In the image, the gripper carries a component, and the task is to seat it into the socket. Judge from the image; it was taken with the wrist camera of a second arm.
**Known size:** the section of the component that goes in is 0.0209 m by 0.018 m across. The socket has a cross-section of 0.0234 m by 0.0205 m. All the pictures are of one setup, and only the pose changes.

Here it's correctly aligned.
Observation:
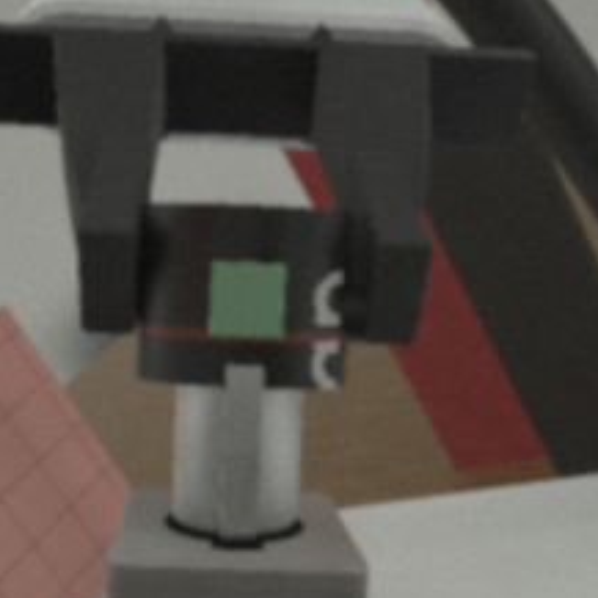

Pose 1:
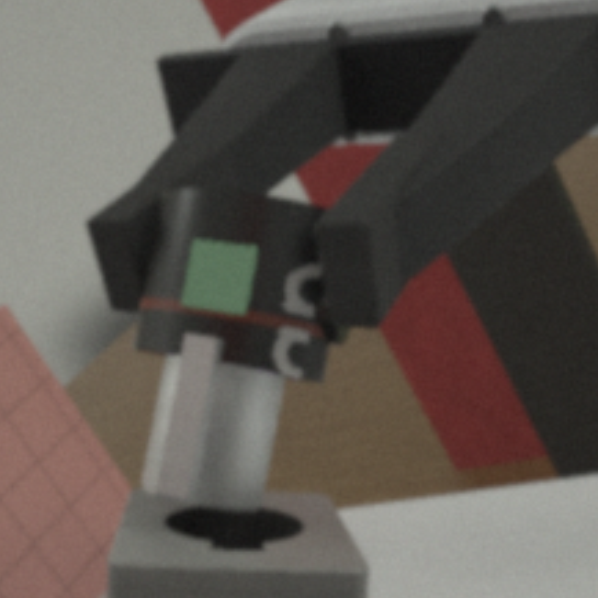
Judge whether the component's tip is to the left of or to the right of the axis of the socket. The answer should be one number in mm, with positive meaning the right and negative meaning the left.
-5.1
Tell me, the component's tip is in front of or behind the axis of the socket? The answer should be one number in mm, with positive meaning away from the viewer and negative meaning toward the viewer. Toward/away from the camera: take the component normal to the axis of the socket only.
2.9
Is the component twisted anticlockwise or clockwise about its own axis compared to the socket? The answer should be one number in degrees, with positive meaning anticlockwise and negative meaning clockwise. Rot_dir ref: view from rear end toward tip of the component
-22
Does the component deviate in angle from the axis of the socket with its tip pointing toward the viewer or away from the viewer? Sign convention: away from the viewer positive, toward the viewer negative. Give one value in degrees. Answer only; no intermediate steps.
-8
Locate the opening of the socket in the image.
(234, 522)

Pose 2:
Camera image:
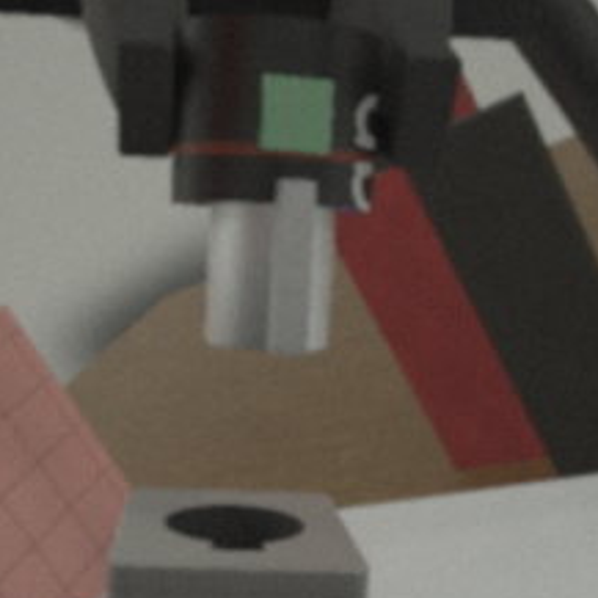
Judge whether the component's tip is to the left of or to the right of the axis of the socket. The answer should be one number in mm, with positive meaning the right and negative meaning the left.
3.5
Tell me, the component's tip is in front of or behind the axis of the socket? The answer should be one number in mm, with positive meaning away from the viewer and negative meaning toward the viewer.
5.1
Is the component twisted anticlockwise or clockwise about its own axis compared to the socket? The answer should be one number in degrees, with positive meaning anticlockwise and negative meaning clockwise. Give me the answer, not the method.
12
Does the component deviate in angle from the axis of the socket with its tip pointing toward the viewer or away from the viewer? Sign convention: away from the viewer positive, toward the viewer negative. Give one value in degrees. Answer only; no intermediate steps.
1
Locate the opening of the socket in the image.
(234, 522)

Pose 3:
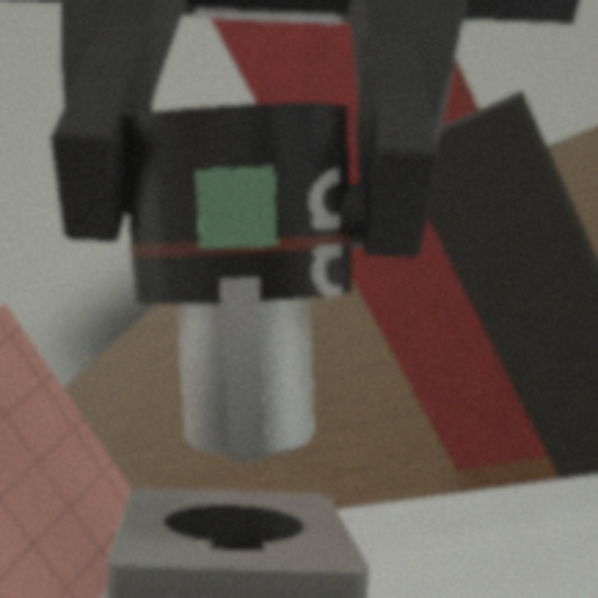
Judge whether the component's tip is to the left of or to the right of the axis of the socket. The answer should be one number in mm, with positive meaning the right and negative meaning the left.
1.7
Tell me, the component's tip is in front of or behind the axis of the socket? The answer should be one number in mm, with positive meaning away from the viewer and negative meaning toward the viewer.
-3.2
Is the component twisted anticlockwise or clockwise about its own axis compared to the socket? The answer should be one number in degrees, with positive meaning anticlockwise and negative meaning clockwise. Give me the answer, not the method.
-4
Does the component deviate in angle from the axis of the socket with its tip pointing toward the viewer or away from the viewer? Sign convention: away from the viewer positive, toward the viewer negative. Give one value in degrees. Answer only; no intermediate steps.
4
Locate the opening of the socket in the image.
(234, 522)

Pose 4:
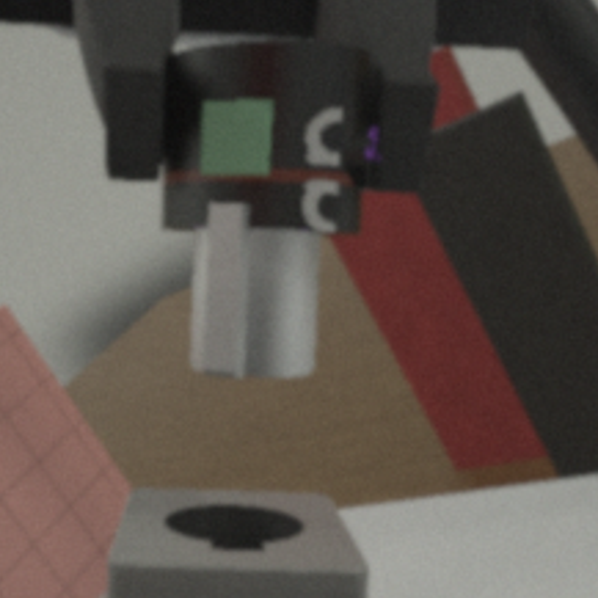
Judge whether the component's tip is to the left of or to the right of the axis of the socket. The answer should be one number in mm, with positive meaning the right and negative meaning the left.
1.6
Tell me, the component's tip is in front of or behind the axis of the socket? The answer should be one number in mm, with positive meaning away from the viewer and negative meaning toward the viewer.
3.3
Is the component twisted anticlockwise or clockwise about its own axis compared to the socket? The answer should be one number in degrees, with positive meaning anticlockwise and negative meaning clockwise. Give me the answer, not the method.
-25
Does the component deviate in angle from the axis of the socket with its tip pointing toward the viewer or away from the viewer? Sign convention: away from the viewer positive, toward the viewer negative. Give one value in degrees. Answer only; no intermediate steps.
0
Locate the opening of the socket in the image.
(234, 522)

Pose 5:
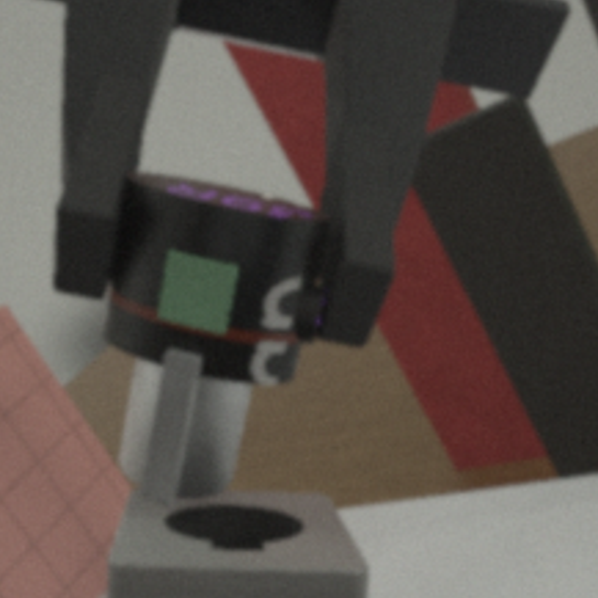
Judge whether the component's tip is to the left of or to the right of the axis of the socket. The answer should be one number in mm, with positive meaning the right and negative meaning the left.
-9.2
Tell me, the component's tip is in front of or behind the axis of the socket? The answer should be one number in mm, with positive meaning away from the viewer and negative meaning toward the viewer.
12.0
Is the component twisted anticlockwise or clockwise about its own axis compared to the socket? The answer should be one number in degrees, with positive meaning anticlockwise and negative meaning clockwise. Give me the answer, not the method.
-12
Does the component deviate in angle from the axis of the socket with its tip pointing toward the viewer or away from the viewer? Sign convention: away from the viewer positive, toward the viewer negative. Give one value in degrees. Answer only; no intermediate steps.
14
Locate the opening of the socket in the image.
(234, 522)

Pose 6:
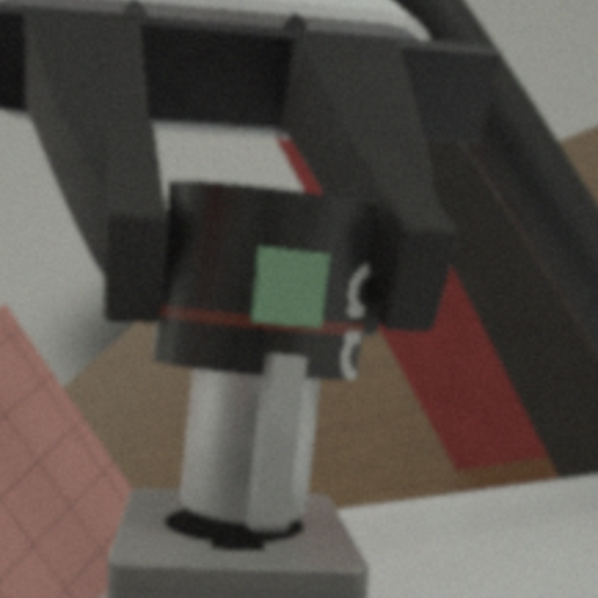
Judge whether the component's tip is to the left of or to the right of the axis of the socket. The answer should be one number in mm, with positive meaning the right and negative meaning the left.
1.1
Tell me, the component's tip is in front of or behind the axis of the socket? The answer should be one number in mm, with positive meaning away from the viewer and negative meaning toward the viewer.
-1.7
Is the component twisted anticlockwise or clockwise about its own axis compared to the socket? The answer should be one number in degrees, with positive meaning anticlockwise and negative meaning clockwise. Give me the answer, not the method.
16
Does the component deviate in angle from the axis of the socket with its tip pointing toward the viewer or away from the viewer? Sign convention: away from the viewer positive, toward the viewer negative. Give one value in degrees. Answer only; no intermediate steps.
0
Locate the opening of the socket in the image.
(234, 522)

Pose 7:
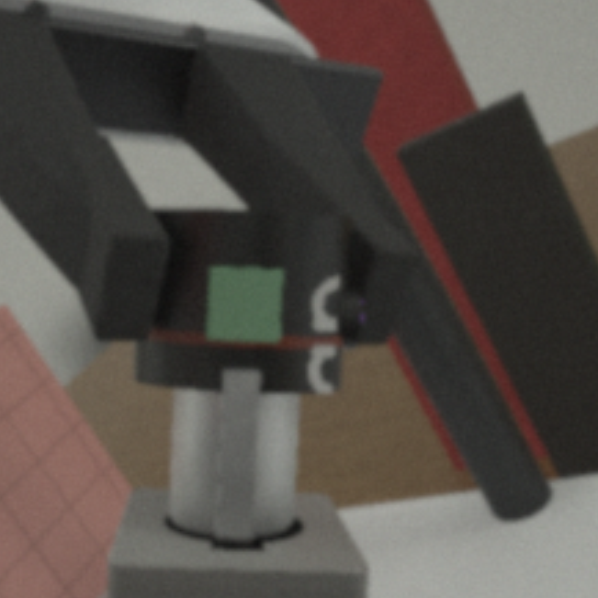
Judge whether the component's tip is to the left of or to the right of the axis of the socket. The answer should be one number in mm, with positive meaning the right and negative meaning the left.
-0.5
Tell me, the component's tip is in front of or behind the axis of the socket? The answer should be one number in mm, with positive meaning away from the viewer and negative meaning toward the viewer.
0.7
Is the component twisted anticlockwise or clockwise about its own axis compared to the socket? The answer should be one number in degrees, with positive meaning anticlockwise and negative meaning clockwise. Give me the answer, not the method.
0
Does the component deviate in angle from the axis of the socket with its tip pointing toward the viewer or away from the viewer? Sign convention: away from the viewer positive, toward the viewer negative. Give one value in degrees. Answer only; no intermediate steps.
0
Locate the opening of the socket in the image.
(234, 522)
